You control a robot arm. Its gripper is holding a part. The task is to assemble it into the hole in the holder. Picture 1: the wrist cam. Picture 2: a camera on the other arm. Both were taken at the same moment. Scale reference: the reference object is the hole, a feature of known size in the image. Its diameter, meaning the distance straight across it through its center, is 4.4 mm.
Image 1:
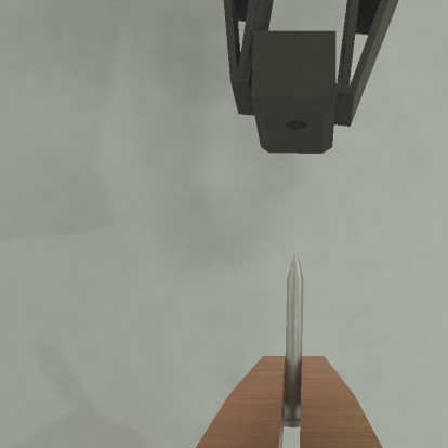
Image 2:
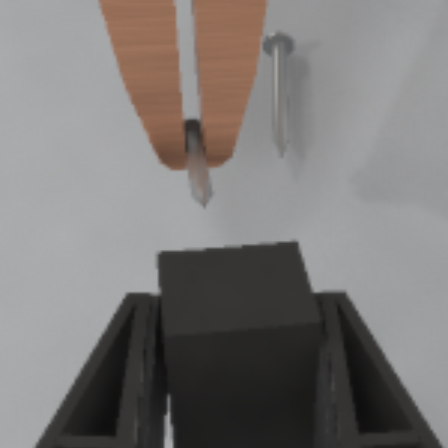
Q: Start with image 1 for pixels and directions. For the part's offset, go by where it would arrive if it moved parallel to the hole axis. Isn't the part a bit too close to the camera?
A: No

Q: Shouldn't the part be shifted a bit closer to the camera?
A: Yes

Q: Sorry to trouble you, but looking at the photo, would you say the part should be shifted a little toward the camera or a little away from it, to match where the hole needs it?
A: toward

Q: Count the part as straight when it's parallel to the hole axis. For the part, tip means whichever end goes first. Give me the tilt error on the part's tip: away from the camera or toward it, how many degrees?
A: Toward the camera, 13°

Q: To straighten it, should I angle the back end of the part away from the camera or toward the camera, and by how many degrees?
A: Toward the camera, 13 degrees

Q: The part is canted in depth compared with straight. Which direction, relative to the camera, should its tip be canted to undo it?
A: Away from the camera
